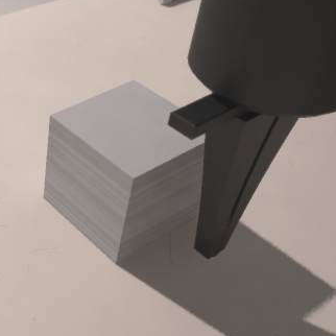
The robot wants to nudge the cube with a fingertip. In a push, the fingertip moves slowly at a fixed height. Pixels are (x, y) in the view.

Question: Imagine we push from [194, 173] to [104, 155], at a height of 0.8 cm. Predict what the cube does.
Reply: It slides, and turns counterclockwise by about 30° (seen from above).
